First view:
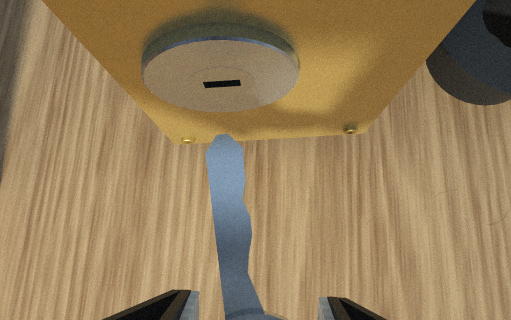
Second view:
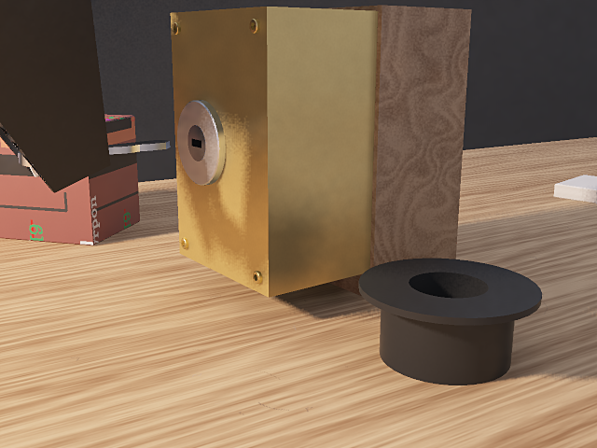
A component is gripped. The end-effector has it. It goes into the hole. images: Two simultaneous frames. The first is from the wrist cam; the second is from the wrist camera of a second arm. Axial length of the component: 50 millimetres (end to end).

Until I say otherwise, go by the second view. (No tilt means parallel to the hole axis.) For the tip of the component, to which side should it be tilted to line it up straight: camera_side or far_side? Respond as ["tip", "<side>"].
["tip", "camera_side"]
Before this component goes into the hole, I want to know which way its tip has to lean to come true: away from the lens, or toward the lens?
Toward the lens
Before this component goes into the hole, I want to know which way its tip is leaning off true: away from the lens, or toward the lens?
Away from the lens
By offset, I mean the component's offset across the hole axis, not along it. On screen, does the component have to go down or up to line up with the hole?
Down
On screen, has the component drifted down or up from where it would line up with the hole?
Up
